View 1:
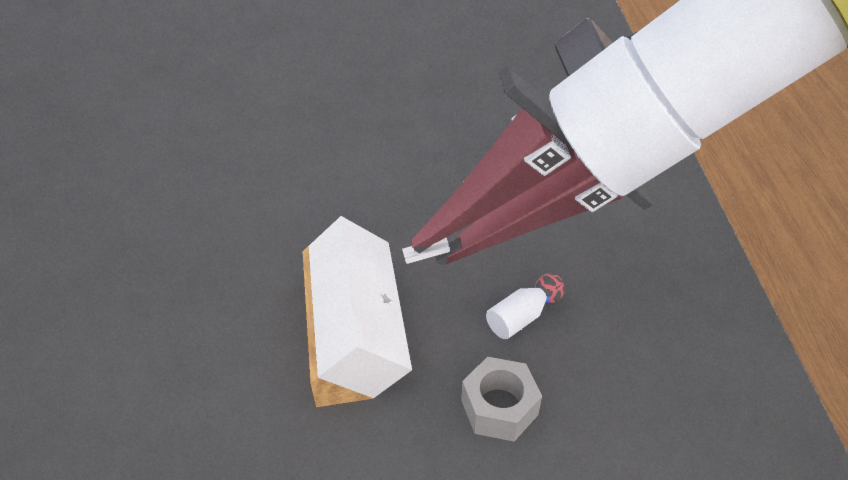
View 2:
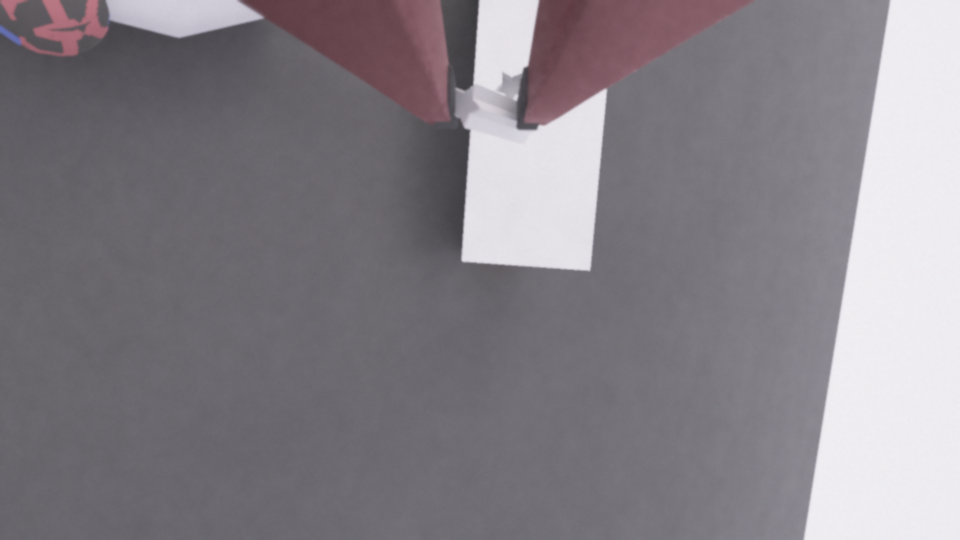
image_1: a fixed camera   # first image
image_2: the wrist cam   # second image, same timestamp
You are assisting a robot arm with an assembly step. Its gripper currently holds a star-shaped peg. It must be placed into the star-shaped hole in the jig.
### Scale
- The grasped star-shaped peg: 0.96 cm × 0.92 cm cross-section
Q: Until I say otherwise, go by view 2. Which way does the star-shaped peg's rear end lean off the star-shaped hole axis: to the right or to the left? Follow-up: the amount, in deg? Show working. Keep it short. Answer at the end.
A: Tip at (525, 125)
20 mm back along its center line: (482, 110)
If it were straight, that would be at (532, 108)
The difference has a component of 49.1 px to the left
At about 4.36 px/mm, that's 49.1 / 4.36 = 11.3 mm
Its rear end leans asin(11.3 / 20) = 34° that way, so its tip points to the right
Answer: 34 degrees left

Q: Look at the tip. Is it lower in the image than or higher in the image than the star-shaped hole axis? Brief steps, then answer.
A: Tip at (525, 125), star-shaped hole at (510, 86)
Gap along the axis ≈ 22.8 mm
Pushed straight in, it lands at (518, 139)
Its miss has a component of 53.5 px toward the bottom of the picture
Scale that way ≈ 3.31 px/mm
Offset = 53.5 / 3.31 = 16.2 mm
Answer: lower

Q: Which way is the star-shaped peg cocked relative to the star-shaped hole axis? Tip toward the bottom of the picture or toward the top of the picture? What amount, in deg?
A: 1 degree down
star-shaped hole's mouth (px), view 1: (386, 299)
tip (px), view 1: (404, 255)
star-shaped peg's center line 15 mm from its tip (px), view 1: (428, 248)
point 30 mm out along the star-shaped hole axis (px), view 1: (421, 270)
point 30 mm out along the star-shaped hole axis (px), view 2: (517, 53)
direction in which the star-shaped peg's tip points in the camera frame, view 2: [0.56, -0.06, 0.83]
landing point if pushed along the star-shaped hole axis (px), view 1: (378, 277)
